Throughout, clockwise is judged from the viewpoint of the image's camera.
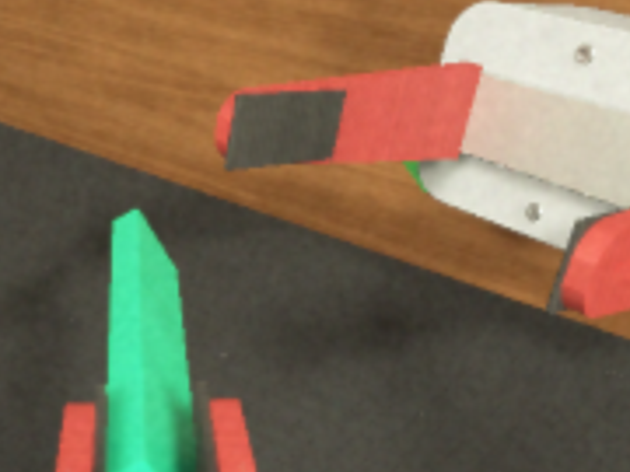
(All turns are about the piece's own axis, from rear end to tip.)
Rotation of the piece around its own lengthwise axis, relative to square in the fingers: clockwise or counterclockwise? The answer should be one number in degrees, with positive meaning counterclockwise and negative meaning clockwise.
30

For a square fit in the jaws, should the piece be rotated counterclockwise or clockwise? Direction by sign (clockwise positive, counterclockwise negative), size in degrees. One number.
30
